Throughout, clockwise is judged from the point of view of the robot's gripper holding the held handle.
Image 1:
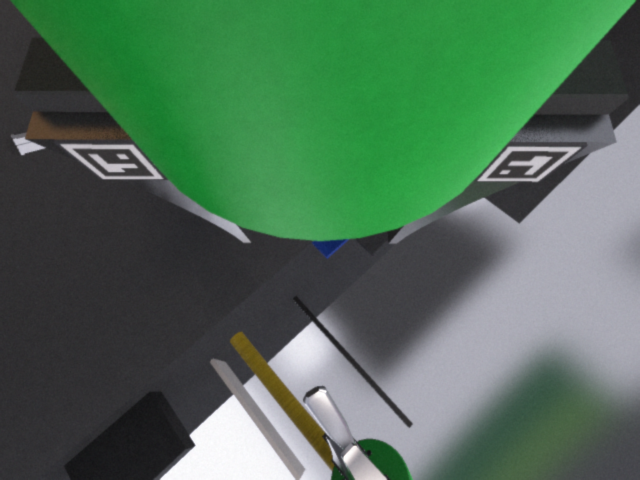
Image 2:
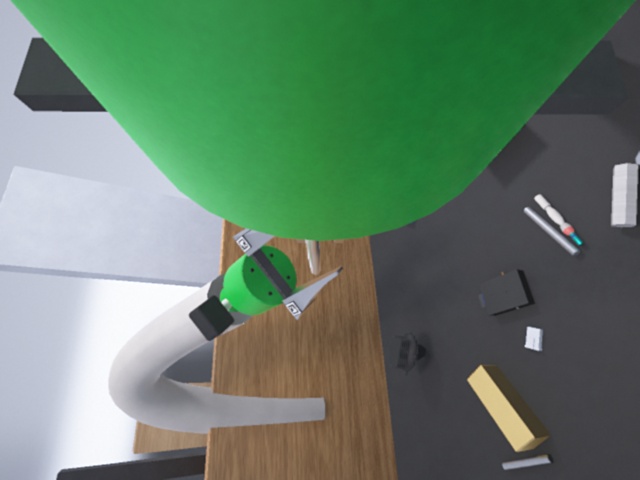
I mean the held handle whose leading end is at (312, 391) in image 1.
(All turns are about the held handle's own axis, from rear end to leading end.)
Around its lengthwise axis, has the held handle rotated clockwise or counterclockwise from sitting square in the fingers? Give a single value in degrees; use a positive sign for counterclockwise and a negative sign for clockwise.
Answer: 15

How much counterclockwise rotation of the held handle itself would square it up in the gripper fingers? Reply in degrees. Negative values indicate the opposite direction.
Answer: -15
